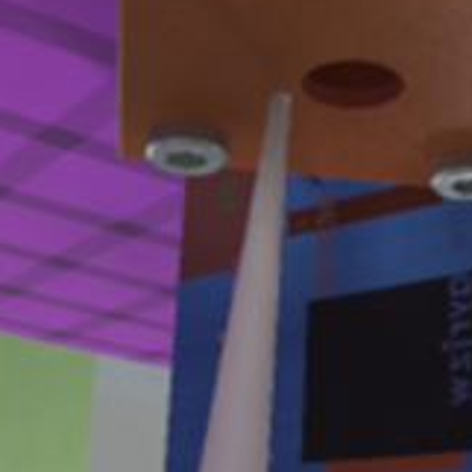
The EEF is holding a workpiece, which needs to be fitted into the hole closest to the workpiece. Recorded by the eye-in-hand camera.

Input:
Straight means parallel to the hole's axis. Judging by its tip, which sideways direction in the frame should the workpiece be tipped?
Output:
Left
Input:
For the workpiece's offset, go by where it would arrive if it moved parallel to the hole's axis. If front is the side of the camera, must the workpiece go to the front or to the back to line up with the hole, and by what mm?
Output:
To the back, 0.9 mm.
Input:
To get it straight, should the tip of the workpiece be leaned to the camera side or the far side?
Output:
Lean it 15.0° to the far side.
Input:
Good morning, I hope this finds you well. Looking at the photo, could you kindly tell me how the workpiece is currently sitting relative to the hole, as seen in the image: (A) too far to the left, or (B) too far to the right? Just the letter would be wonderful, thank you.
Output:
A
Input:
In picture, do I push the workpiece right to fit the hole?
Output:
Yes
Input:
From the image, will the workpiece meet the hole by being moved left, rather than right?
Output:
No
